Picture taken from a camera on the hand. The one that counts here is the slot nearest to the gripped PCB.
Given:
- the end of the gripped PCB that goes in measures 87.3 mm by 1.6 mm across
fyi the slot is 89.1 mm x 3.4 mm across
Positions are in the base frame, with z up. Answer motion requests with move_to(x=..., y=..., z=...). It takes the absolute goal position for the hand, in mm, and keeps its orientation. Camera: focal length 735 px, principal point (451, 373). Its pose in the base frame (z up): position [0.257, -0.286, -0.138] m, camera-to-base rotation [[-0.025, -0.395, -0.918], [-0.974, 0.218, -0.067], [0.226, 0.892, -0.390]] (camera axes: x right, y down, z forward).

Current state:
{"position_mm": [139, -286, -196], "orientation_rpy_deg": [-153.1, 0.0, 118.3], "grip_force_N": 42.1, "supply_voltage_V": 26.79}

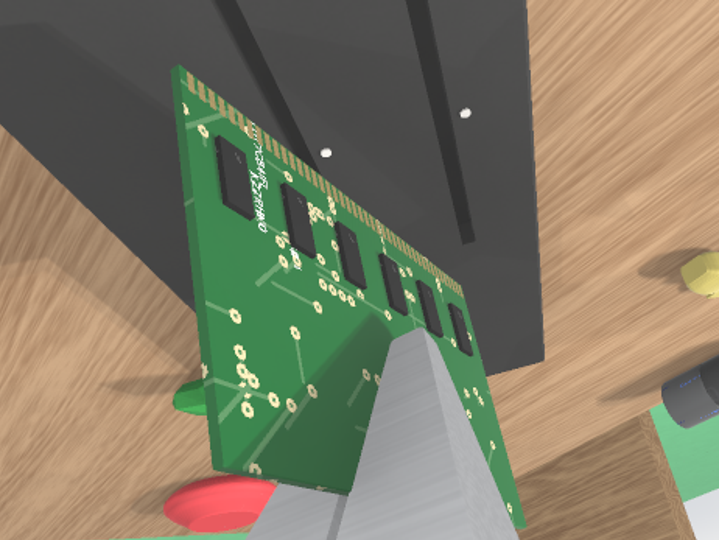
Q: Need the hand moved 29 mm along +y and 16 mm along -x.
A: move_to(x=123, y=-257, z=-196)
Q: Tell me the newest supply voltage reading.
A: 26.79 V
